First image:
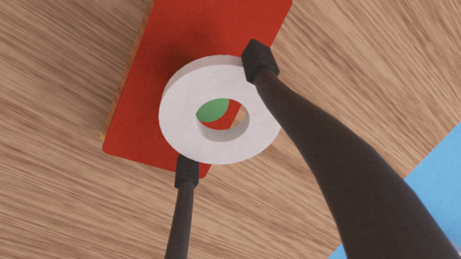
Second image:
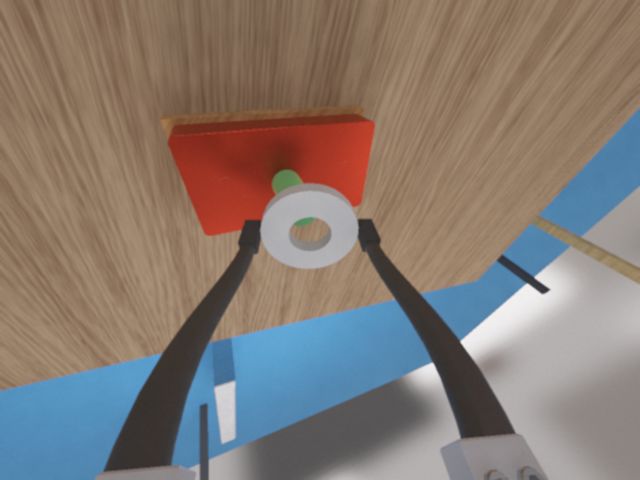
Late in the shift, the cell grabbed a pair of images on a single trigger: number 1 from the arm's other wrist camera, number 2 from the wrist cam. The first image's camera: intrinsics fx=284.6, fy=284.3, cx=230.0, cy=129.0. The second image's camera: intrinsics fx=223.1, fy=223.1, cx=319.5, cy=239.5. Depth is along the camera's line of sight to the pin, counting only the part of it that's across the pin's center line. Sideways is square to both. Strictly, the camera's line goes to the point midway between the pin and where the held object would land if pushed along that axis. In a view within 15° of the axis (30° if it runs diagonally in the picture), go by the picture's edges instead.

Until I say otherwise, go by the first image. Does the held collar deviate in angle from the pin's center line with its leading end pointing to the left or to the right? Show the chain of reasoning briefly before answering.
Leading end at (221, 109)
10 mm back along its center line: (222, 122)
If it were straight, that would be at (226, 117)
The difference has a component of 5.9 px to the left
At about 2.24 px/mm, that's 5.9 / 2.24 = 2.6 mm
Its rear end leans asin(2.6 / 10) = 15° that way, so its leading end points to the right
So: Right

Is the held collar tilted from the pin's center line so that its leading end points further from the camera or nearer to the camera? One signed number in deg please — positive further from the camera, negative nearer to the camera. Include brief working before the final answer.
Leading end at (221, 109)
10 mm back along its center line: (222, 122)
If it were straight, that would be at (226, 117)
The difference has a component of 3.1 px further from the camera
At about 2.02 px/mm, that's 3.1 / 2.02 = 1.5 mm
Its rear end leans asin(1.5 / 10) = 9° that way, so its leading end points nearer to the camera
So: -9

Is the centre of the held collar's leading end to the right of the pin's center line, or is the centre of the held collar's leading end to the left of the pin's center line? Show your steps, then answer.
Leading end at (221, 109), pin at (208, 102)
Gap along the axis ≈ 8.5 mm
Pushed straight on, it lands at (217, 103)
Its miss has a component of 7.3 px to the right
Scale that way ≈ 2.0 px/mm
Offset = 7.3 / 2.0 = 3.6 mm
So: Right

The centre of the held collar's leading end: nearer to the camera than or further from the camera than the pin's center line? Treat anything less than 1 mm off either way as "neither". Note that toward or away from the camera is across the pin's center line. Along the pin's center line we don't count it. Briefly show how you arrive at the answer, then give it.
The first image: leading end at (221, 109), pin at (208, 102)
The second image: leading end at (309, 226), pin at (303, 212)
Let g be the gap along the axis, d the offset away from the first image's camera, and s the offset to the right in the first image
s ≈ 3.7 mm
In the first image it looks 5.9 mm out along the axis: 0.36 g + 0.93 d - 0.03 s = 5.9
In the second image it looks 9.0 mm out along the axis: 0.62 g + 0.39 d + 0.68 s = 9.0
Solving: g = 8.4 mm, d = 3.2 mm
So: Further

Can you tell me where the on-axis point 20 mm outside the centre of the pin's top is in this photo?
(216, 117)

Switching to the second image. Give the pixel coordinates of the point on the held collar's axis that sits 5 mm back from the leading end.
(309, 231)

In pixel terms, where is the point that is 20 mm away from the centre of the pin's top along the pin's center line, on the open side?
(314, 231)

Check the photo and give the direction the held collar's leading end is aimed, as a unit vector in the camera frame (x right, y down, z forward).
[-0.07, -0.63, 0.77]

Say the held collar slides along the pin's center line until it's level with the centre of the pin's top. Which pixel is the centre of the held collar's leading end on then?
(305, 218)
